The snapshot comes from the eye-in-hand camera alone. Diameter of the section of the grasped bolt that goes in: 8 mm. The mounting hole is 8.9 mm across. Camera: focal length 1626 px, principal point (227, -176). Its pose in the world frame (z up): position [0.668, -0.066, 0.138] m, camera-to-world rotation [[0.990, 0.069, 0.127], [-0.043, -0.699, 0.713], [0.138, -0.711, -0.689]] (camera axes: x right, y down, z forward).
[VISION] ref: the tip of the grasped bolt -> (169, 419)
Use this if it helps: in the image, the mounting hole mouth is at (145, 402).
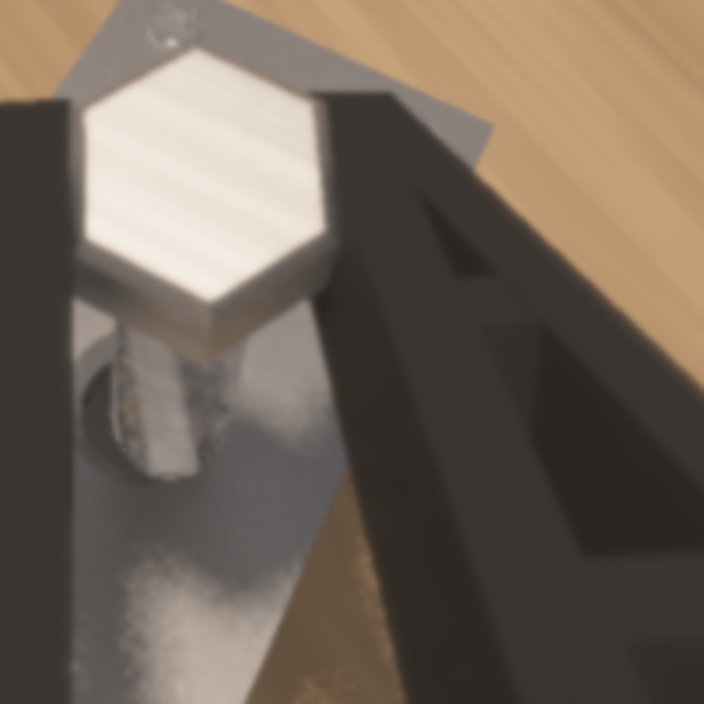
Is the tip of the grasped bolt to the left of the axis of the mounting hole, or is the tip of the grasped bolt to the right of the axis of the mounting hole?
Right
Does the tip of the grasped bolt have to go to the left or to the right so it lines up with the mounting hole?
Left
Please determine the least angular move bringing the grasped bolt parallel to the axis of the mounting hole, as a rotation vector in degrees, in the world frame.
[-10, 4, 0]
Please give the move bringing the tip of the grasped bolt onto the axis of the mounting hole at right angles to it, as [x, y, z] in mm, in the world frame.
[-1.4, 2.0, 0.0]
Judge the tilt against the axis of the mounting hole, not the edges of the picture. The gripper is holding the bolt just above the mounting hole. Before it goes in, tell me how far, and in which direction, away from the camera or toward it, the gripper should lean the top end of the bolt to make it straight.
11 degrees, away from the camera
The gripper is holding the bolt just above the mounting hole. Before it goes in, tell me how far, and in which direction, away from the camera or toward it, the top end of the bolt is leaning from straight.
11 degrees, toward the camera
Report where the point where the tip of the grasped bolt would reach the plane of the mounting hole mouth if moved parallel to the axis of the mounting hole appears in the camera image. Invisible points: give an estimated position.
(166, 431)
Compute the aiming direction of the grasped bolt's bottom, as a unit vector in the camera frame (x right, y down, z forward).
[-0.07, 0.58, 0.81]
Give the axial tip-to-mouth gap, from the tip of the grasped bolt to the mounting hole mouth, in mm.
1.8 mm
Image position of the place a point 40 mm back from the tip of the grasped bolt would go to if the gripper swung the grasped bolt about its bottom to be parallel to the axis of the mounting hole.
(258, 59)
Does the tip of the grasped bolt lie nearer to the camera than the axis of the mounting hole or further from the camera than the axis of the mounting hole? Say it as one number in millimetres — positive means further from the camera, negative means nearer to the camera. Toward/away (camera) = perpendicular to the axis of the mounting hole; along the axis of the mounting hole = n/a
-1.6
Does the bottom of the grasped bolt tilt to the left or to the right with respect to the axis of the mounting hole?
Right
